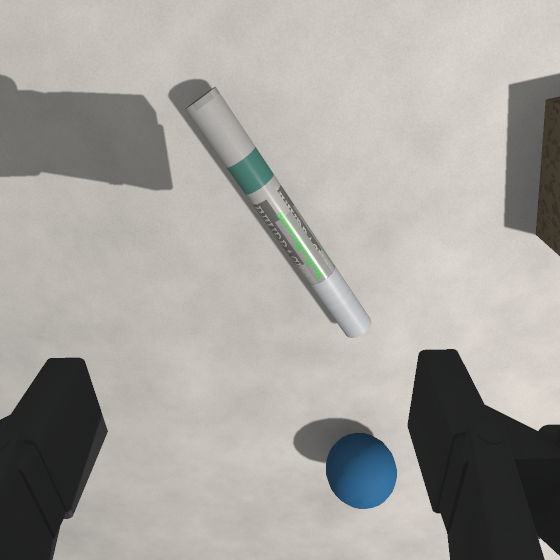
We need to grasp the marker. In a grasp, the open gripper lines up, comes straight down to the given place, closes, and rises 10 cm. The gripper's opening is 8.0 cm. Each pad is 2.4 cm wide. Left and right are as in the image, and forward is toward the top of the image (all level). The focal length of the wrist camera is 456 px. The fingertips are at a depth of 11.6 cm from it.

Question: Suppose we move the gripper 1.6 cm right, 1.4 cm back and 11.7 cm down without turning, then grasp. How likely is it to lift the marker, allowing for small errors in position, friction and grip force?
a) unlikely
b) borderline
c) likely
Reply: b

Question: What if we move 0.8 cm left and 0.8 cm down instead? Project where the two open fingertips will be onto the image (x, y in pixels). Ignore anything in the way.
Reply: (77, 375) and (373, 368)

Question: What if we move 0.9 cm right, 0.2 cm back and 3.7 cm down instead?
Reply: (167, 319) and (412, 313)
